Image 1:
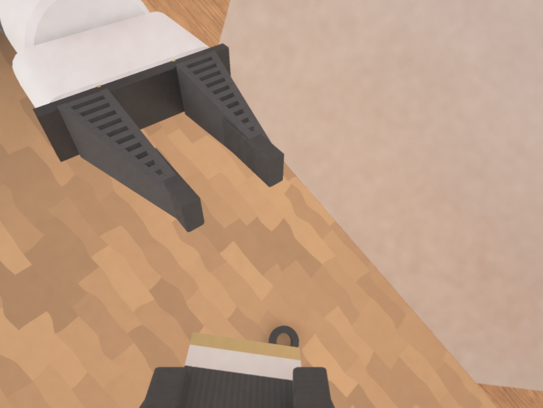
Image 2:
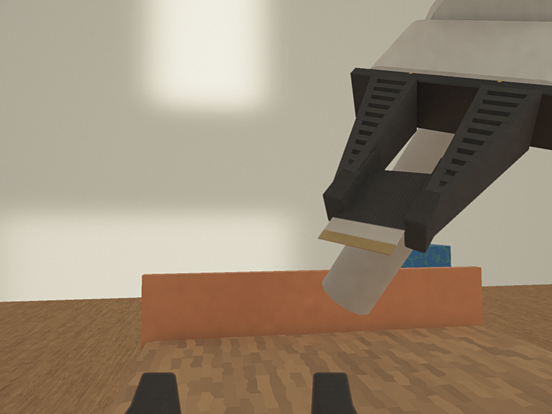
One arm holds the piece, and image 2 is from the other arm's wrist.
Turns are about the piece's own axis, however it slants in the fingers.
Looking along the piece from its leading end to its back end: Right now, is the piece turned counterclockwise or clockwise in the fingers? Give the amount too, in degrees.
11 degrees counterclockwise

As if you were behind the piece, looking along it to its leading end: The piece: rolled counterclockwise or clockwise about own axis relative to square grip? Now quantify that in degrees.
11 degrees clockwise

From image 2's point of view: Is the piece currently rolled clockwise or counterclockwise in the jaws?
counterclockwise
